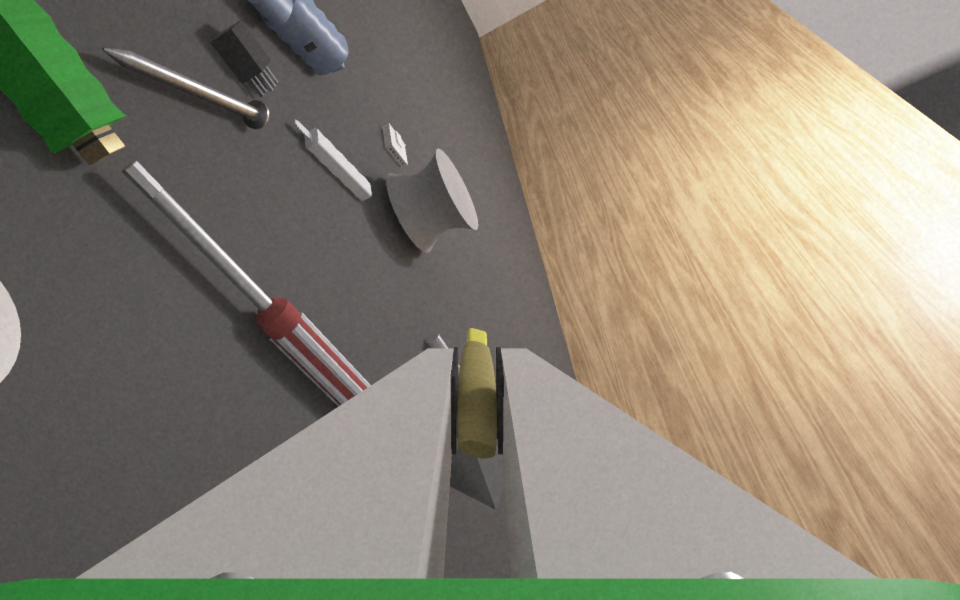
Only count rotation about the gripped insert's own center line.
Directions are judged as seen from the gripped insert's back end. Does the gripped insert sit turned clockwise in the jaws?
yes
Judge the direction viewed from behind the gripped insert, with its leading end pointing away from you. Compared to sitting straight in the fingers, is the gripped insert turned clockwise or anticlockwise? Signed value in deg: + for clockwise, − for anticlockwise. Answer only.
16
